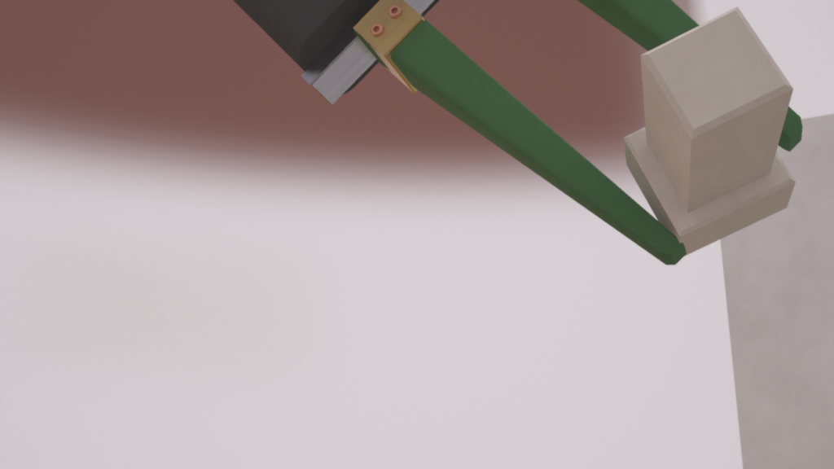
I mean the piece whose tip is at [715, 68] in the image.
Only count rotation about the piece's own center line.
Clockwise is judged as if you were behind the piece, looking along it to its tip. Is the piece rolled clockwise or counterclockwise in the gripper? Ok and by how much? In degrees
counterclockwise, 18.9°
